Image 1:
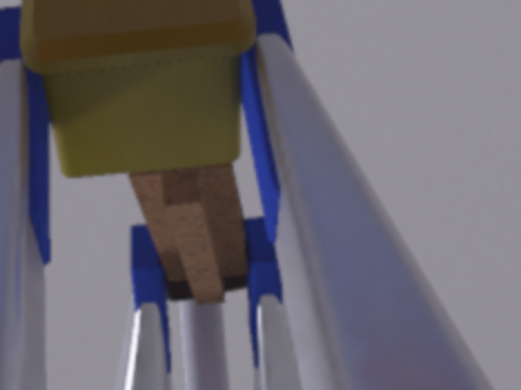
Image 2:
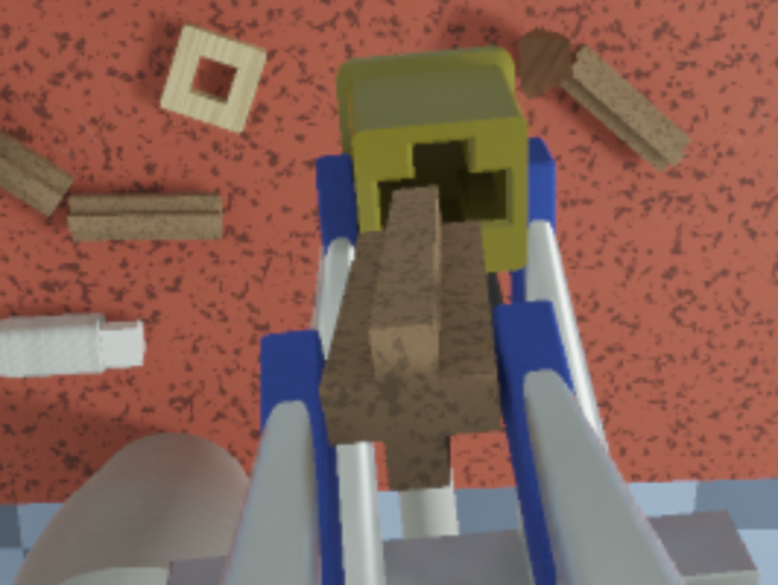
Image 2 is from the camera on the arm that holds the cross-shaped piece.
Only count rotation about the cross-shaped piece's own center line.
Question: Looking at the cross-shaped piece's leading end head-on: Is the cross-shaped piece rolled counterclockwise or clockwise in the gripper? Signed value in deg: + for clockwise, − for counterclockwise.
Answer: -0.3
